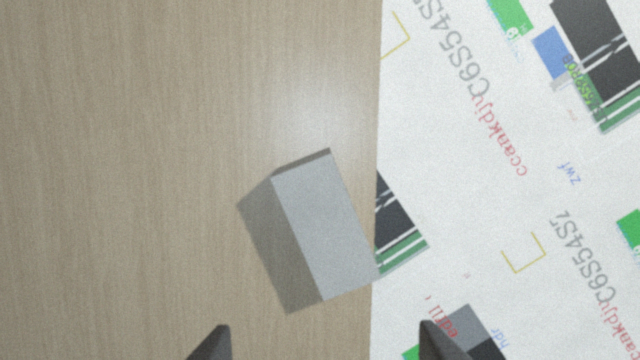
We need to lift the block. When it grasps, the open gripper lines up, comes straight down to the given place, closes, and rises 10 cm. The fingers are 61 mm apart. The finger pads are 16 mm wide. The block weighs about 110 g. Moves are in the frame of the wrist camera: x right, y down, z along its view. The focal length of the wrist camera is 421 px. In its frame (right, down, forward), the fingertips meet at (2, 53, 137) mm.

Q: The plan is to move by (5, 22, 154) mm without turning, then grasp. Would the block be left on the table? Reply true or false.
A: true

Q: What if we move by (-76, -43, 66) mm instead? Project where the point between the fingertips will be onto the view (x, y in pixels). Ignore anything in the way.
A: (166, 200)

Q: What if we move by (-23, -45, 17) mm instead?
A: (262, 202)
